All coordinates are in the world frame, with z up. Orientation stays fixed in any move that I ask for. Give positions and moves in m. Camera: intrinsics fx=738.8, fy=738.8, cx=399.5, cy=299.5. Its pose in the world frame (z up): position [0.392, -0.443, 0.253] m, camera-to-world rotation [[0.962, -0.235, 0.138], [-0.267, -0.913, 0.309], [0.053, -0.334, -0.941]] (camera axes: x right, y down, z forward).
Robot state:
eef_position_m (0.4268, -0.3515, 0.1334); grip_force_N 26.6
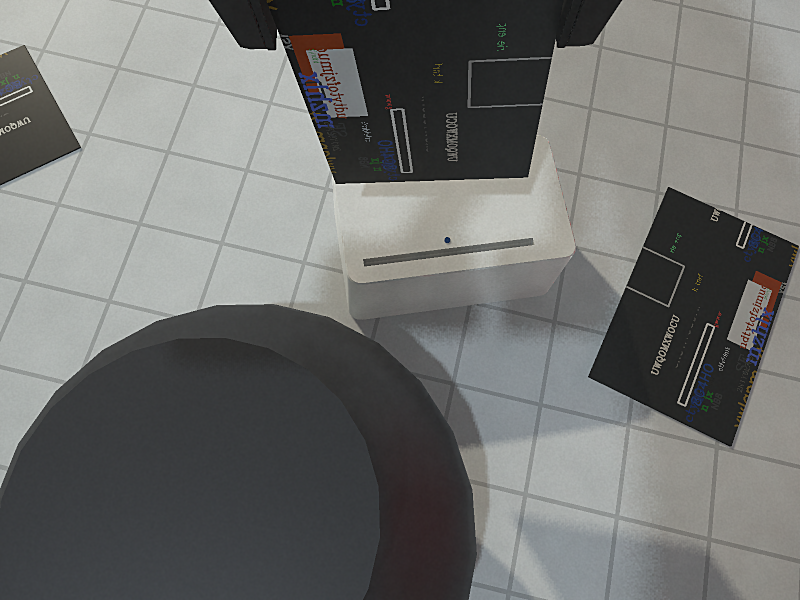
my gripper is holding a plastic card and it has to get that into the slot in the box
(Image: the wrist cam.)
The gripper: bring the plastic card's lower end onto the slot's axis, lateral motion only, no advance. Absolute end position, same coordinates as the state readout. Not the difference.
(0.4334, -0.3612, 0.1334)
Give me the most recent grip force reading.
26.6 N
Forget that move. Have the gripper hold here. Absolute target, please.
(0.4268, -0.3515, 0.1334)
